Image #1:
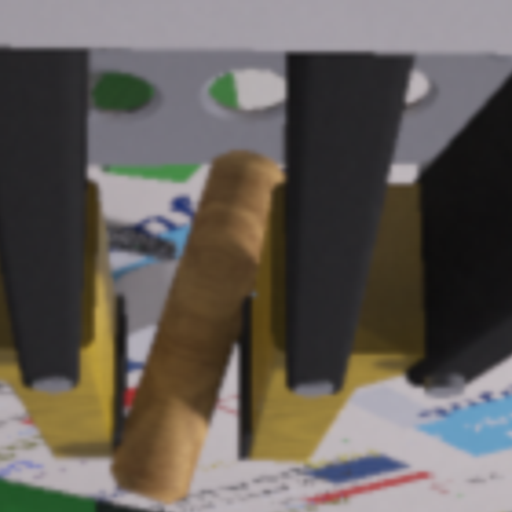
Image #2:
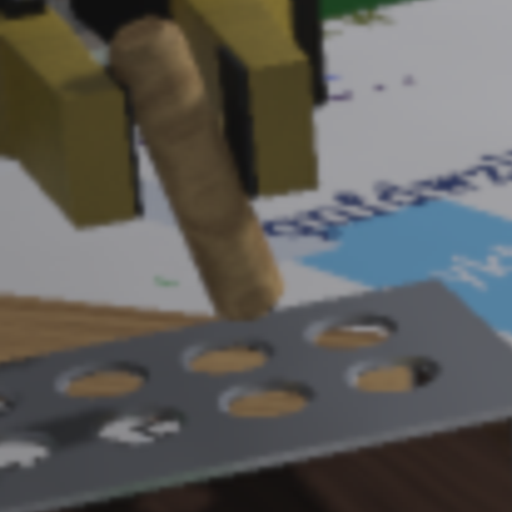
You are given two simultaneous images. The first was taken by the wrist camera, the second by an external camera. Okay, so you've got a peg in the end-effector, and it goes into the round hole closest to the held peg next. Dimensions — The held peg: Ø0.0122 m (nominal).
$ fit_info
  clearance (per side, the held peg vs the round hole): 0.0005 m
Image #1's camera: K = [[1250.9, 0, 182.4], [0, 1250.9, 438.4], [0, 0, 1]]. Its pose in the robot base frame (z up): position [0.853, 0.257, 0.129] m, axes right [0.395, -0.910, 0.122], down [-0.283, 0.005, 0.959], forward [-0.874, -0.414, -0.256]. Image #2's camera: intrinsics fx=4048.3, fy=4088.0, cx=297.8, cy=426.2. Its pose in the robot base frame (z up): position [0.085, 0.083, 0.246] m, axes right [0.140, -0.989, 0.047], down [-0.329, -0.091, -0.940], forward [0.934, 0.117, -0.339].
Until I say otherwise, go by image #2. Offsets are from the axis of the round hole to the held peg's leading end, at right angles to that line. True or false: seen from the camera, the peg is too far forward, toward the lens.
False

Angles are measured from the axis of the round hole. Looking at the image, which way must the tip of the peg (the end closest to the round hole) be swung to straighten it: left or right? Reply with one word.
left

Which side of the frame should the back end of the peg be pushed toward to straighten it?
Right

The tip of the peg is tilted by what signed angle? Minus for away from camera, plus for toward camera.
-13°
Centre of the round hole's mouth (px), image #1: (249, 97)
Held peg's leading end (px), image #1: (254, 161)
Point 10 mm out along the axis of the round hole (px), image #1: (249, 154)
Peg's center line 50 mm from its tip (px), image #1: (151, 473)
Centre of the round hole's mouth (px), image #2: (266, 398)
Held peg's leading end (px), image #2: (253, 306)
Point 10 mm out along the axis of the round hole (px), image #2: (261, 340)
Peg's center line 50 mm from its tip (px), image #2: (147, 52)
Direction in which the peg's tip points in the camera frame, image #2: [0.32, 0.77, 0.56]
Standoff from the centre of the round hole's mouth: 13.9 mm
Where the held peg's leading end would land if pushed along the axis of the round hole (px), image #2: (260, 386)
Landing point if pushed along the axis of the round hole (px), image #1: (254, 79)
